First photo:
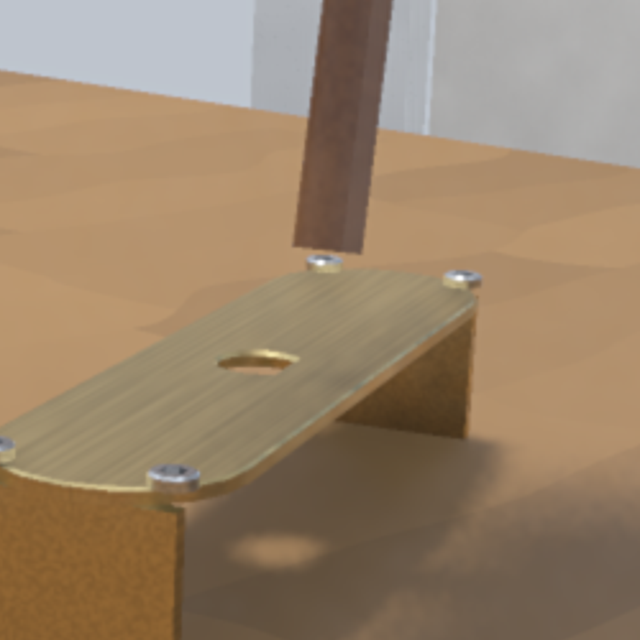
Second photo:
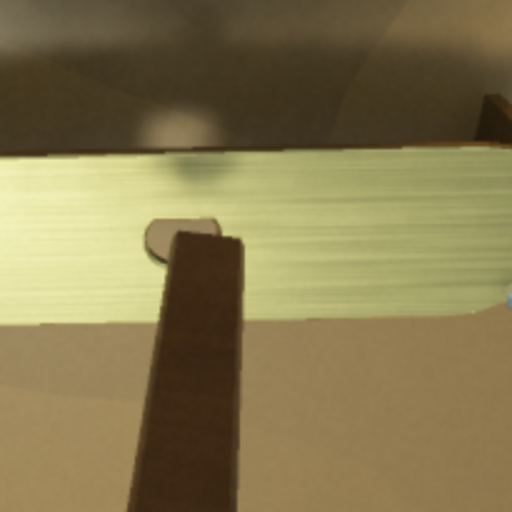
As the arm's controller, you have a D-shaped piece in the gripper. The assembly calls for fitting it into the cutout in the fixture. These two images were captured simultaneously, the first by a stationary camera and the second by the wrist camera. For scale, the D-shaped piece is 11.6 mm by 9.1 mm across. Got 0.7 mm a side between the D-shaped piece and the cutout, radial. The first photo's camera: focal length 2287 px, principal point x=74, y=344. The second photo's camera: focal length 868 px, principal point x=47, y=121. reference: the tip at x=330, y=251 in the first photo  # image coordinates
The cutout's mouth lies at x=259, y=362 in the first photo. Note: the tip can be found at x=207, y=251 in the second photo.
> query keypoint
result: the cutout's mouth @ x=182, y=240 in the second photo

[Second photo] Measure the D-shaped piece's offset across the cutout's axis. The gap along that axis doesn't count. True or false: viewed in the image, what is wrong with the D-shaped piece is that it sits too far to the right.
True
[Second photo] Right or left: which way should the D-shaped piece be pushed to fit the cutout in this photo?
It should be pushed to the left.
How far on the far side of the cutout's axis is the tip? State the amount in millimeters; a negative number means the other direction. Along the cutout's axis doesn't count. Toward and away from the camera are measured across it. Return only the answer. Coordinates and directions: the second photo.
-10.2
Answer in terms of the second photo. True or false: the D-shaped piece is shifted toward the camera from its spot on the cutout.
True
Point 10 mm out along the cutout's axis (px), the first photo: x=262, y=298
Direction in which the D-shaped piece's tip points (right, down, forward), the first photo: [-0.12, 0.99, 0.05]
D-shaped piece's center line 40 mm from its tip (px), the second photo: x=188, y=447
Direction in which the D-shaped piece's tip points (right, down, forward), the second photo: [0.22, -0.44, 0.87]
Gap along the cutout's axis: 18.8 mm
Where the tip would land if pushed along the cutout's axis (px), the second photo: x=189, y=189
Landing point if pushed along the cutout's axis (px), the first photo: x=324, y=372
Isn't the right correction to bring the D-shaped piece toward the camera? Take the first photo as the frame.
No
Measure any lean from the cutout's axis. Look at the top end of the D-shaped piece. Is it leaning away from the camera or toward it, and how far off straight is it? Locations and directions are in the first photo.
Away from the camera, 12 degrees
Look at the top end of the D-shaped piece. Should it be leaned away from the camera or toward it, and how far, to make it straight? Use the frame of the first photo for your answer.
Toward the camera, 12 degrees
